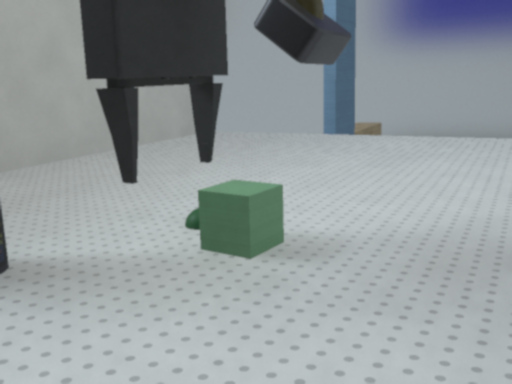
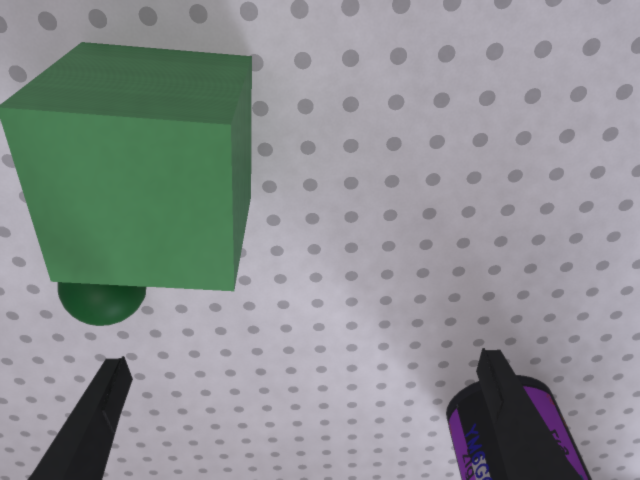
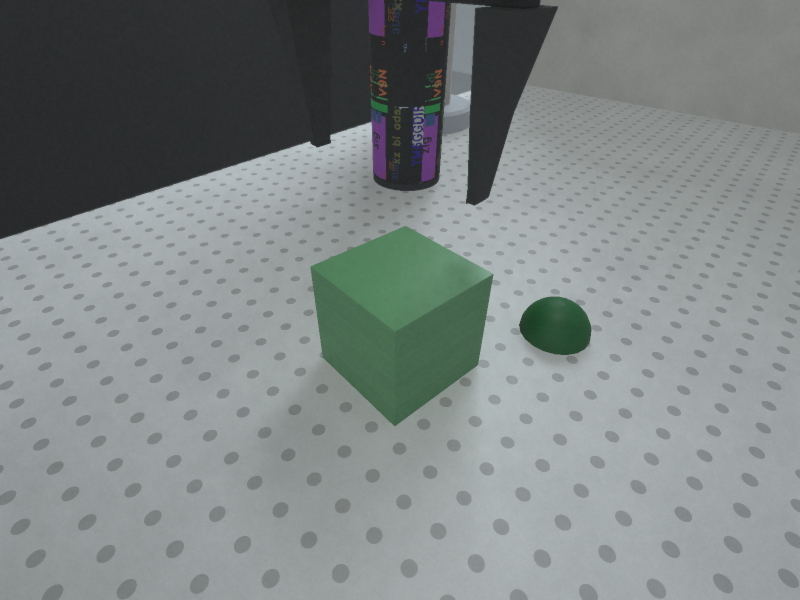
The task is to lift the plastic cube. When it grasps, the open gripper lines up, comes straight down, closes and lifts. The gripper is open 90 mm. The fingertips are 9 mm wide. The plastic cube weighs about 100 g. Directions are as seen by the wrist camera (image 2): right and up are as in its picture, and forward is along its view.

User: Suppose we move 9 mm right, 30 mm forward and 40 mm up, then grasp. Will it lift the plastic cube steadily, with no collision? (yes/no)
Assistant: no

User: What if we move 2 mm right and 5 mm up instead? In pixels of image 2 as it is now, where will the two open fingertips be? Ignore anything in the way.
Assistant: (137, 348) and (487, 340)

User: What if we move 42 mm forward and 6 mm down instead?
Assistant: (175, 353) and (440, 347)

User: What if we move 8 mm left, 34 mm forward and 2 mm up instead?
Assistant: (144, 333) and (421, 327)

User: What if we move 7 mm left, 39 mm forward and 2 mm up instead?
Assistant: (151, 333) and (419, 327)

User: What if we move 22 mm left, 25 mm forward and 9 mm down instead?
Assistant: (87, 376) and (380, 369)
